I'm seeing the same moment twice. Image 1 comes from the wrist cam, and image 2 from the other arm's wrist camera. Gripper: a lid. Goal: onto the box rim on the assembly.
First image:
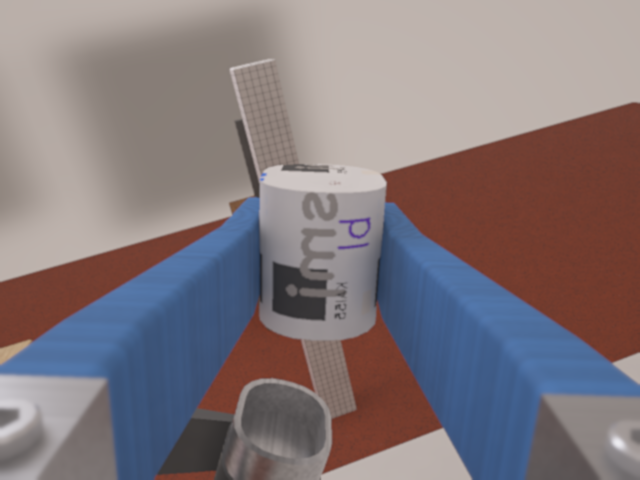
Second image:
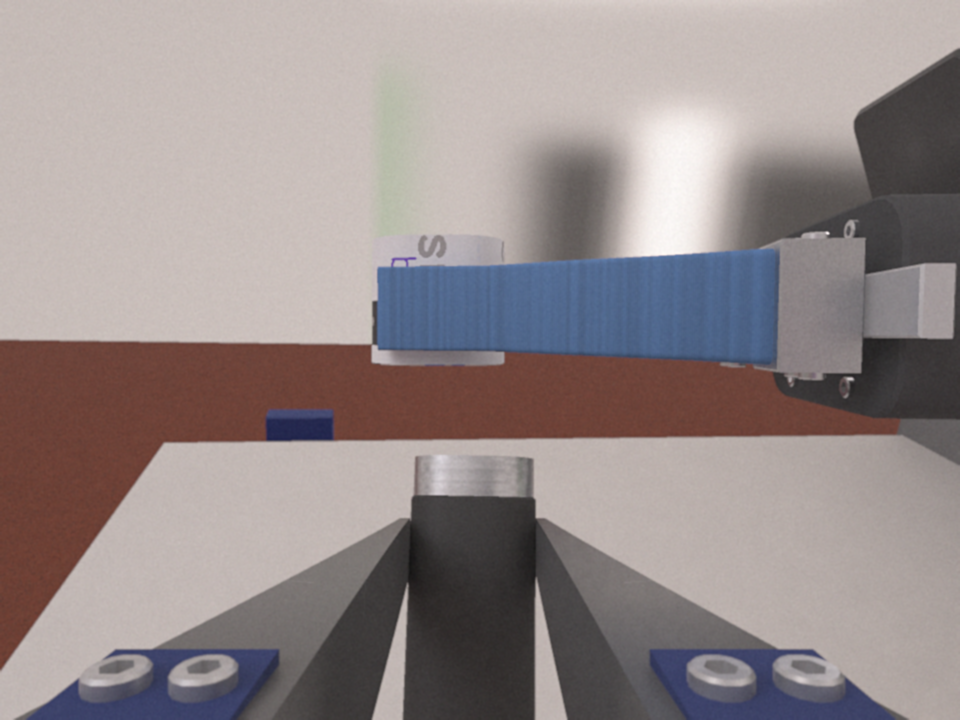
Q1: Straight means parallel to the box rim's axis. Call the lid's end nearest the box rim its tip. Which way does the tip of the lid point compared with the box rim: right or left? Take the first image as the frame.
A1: Right
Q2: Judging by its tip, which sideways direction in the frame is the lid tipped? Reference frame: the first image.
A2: Right
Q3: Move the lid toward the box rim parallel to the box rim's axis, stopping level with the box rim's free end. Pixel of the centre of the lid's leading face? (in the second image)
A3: (435,458)
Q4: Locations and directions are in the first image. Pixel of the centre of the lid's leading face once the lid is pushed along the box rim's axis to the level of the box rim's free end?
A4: (289,392)
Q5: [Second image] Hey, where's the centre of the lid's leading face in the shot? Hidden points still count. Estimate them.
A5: (438,363)
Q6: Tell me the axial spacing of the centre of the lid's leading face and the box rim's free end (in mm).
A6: 26 mm
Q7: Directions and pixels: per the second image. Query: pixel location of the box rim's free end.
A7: (474,458)
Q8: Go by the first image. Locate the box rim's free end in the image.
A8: (284,417)
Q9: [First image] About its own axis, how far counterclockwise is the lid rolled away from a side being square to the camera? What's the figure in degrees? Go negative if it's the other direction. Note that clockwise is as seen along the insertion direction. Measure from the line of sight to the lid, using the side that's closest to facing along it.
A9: 1
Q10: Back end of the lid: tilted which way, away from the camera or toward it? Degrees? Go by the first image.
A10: Toward the camera, 2°
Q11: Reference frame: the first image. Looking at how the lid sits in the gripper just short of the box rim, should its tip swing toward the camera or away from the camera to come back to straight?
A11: Its tip should swing 2° toward the camera.
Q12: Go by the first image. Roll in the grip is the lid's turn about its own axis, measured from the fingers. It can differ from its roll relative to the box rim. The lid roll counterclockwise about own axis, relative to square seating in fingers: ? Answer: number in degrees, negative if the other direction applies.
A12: 0
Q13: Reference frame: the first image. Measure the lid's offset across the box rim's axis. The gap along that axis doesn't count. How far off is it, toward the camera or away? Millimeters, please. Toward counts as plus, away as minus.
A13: -11 mm
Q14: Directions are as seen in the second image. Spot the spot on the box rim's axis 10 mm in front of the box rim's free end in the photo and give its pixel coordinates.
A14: (475,420)
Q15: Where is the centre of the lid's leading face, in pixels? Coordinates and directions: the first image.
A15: (317,306)
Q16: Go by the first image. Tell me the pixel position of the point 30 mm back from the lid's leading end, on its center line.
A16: (322,189)
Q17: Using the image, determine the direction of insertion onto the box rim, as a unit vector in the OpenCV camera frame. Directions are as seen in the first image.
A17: [-0.29, 0.92, 0.27]
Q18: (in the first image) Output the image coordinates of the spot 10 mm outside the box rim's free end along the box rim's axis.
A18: (296,382)
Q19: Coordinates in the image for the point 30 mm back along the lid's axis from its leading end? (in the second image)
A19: (438,253)
